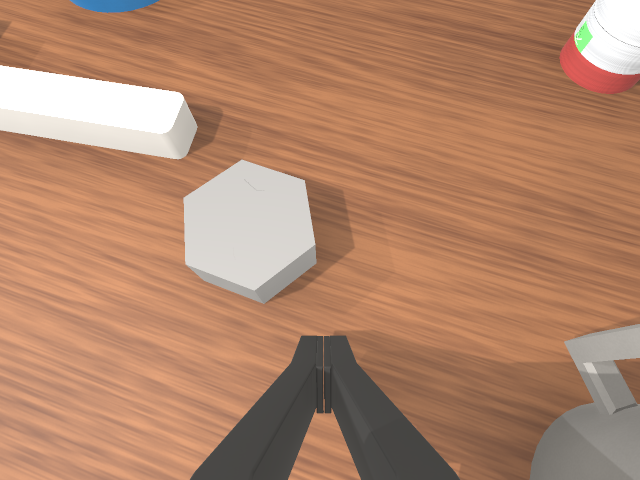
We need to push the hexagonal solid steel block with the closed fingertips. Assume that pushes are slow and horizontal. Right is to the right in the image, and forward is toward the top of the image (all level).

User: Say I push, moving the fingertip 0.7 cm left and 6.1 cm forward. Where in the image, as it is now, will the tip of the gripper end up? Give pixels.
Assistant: (308, 221)

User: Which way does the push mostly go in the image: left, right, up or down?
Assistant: up

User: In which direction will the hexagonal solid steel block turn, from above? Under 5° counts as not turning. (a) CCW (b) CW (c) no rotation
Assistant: a
